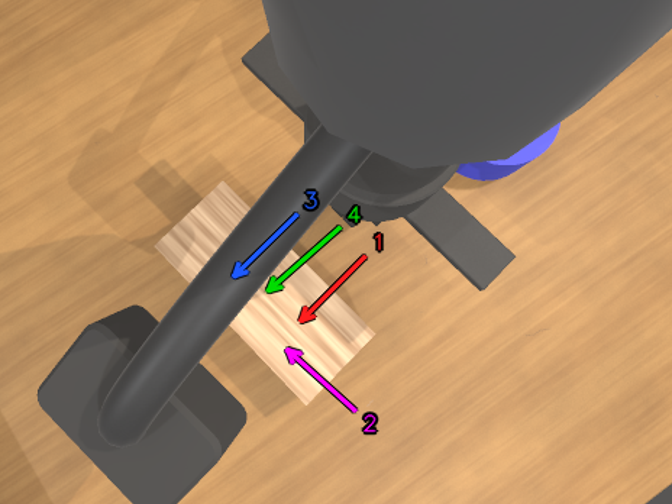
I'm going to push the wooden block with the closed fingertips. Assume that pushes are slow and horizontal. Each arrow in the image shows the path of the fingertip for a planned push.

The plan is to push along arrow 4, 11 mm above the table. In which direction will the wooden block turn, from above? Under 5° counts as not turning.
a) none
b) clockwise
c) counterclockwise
a
